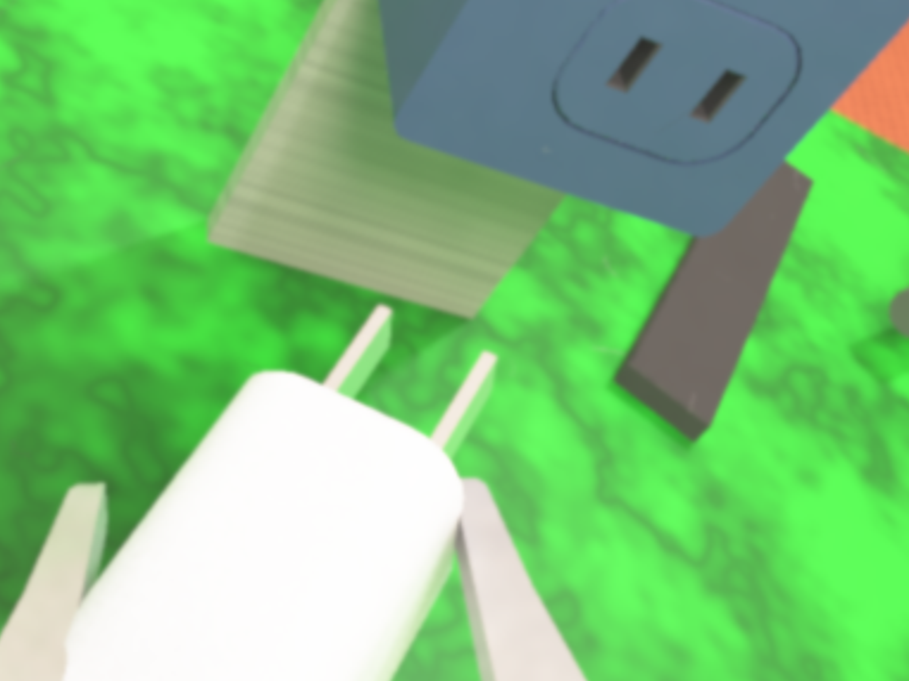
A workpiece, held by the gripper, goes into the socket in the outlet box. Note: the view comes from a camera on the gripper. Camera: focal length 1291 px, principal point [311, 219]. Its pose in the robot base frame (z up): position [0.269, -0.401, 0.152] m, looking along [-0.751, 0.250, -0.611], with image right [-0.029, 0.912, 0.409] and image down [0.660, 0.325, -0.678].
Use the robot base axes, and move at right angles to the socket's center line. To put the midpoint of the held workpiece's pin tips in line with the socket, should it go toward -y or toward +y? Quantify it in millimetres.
+y, 26 mm
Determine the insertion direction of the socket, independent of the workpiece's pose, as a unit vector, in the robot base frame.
[-1.00, -0.07, 0.00]
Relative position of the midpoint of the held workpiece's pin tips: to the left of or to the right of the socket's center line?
left
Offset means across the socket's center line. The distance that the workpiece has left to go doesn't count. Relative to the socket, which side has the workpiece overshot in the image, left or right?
Left
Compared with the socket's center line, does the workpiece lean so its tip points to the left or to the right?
right
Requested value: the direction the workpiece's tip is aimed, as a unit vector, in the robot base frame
[-0.87, 0.40, 0.28]
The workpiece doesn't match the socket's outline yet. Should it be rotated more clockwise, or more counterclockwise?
It should be rotated more clockwise.
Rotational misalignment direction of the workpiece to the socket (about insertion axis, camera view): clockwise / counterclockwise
counterclockwise
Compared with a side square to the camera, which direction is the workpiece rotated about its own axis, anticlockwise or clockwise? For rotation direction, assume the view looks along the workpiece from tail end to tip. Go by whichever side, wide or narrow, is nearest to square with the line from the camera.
anticlockwise
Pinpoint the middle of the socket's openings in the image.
[676, 81]
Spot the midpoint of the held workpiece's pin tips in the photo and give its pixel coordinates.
[436, 345]
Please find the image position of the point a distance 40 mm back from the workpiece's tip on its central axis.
[242, 646]
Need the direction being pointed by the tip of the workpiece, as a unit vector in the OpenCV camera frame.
[0.50, -0.64, 0.59]
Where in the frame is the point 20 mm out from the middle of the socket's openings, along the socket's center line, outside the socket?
[718, 186]
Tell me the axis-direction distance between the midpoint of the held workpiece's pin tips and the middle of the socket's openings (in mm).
34 mm
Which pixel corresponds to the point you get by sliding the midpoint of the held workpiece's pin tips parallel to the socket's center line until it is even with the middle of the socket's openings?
[408, 146]
